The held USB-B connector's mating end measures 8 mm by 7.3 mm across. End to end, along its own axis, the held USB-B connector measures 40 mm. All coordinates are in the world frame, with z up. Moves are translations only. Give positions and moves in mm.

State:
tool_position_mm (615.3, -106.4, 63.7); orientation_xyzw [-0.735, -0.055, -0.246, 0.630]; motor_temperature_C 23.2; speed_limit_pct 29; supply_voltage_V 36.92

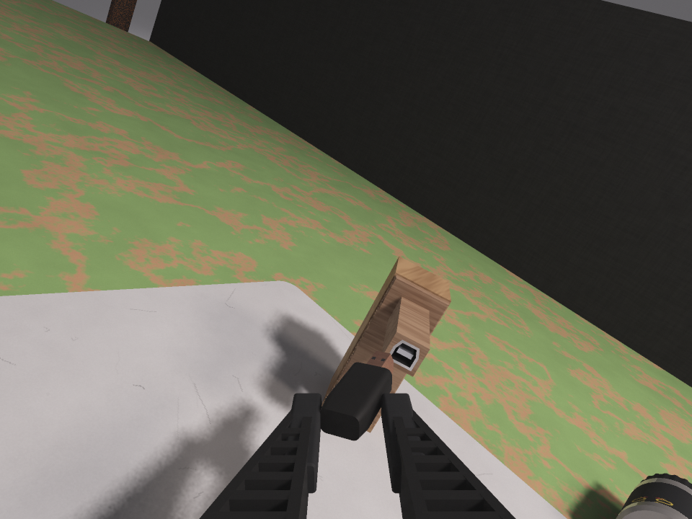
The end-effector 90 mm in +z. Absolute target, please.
(615.3, -106.4, 153.7)
